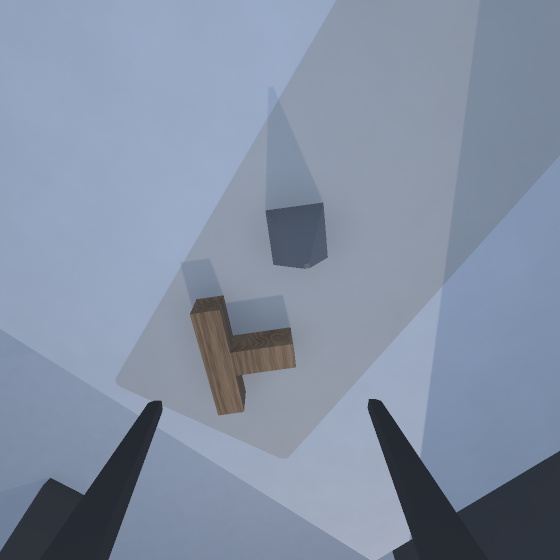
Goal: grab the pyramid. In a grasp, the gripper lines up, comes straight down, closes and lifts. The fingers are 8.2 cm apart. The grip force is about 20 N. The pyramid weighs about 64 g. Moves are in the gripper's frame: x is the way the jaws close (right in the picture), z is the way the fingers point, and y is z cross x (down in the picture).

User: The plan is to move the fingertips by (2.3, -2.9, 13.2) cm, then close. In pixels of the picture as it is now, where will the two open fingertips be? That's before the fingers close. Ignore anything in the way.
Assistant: (242, 240) and (355, 241)

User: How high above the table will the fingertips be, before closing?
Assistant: 5.5 cm

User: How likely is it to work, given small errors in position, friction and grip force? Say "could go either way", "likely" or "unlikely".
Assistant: unlikely
